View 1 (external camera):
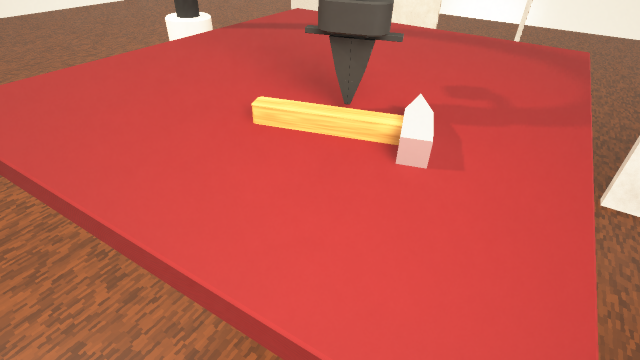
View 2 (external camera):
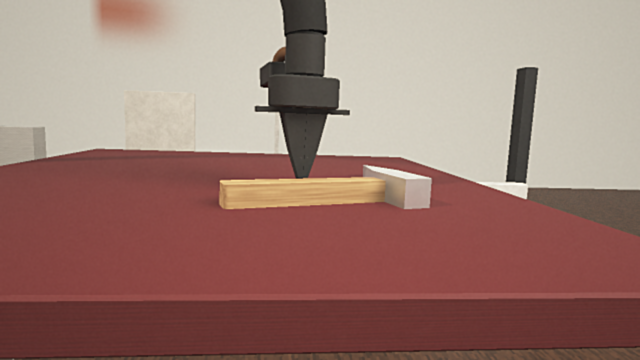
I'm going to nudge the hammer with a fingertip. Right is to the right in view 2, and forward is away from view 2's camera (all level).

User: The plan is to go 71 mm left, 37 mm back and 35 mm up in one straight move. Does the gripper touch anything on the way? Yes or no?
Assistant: No
